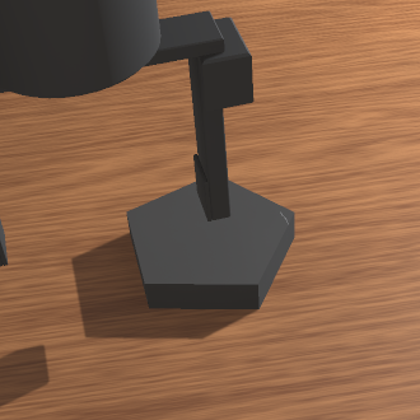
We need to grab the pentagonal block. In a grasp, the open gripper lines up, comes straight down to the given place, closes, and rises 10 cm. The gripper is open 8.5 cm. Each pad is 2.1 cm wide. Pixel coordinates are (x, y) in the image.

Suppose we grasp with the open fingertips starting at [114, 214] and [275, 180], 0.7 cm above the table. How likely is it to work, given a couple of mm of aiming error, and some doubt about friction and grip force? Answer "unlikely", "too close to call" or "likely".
too close to call
